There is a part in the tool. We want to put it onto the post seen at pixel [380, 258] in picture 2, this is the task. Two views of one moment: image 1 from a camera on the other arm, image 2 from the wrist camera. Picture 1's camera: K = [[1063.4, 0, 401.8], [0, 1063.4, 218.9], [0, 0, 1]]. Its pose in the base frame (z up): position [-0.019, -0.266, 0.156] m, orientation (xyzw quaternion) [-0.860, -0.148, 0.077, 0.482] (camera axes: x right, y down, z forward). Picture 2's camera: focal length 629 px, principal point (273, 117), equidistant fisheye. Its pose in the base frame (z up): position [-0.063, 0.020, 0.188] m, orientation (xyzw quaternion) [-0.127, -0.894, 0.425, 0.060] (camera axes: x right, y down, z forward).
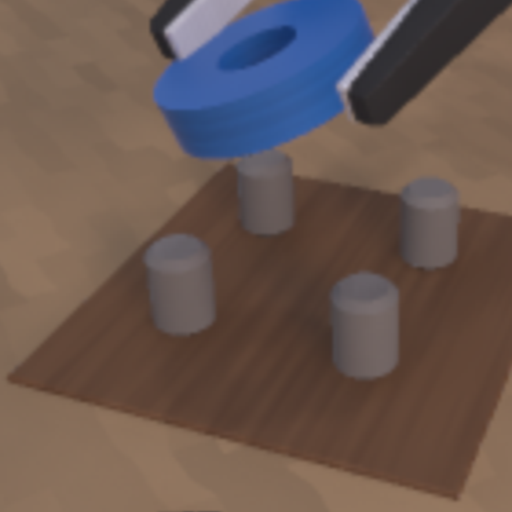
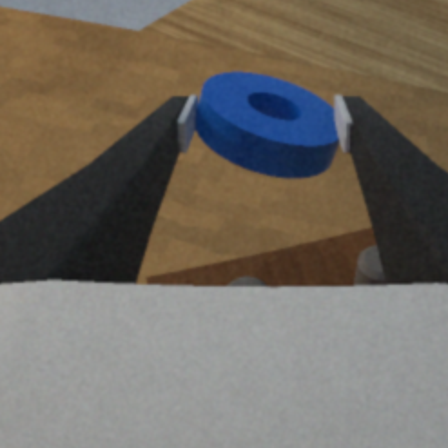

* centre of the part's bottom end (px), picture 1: (280, 97)
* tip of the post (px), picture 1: (176, 247)
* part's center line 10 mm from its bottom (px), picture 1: (257, 49)
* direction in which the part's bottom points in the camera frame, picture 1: [0.35, 0.79, 0.50]
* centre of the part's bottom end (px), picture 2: (264, 137)
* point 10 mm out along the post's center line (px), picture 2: (384, 239)
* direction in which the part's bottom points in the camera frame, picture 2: [-0.29, 0.86, 0.42]
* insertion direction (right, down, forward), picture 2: [0.00, 0.77, 0.63]
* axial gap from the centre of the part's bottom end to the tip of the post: 49.4 mm
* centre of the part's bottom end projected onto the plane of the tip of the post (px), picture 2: (265, 249)
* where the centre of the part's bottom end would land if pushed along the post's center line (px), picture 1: (292, 315)

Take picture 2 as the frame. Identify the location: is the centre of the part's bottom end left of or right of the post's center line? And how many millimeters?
38.1 mm left

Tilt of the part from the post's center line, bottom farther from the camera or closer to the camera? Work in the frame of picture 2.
closer

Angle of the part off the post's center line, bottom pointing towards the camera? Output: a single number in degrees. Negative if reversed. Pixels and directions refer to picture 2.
+15

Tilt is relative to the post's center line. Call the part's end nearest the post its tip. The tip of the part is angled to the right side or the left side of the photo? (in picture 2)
It is angled to the left side.

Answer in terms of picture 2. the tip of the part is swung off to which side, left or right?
left
